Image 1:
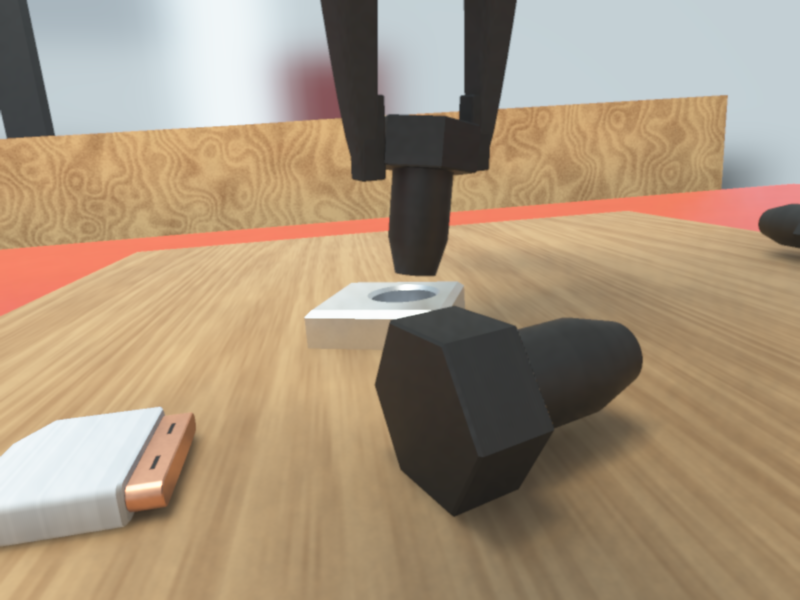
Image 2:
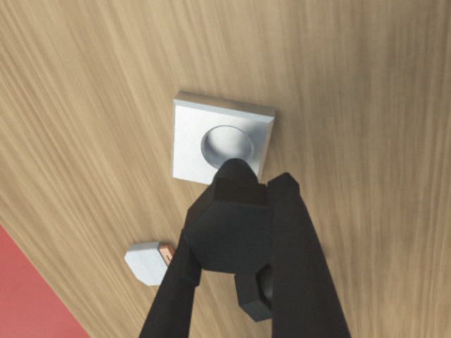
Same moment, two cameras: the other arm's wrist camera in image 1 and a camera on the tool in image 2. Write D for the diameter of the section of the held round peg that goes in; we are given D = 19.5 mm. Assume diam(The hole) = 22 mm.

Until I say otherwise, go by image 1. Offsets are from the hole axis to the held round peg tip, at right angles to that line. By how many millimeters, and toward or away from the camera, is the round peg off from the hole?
6.8 mm toward the camera.
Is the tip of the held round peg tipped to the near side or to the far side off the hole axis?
Near side
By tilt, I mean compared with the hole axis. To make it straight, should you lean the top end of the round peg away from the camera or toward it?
toward
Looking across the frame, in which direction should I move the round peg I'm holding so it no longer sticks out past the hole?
To the left.
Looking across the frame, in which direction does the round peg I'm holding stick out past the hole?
To the right.
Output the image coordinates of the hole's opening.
(403, 293)
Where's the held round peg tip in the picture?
(415, 273)
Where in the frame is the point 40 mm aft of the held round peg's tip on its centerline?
(424, 147)
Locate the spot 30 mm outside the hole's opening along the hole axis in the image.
(397, 204)
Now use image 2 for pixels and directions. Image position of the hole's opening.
(226, 149)
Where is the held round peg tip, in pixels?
(235, 171)
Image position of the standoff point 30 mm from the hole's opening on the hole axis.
(214, 189)
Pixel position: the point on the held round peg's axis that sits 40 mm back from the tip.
(234, 227)
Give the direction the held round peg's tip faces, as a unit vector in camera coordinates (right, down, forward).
[0.04, -0.48, 0.88]
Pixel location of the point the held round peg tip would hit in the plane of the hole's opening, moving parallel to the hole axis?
(237, 161)
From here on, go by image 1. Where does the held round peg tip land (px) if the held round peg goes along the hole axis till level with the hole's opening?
(416, 297)
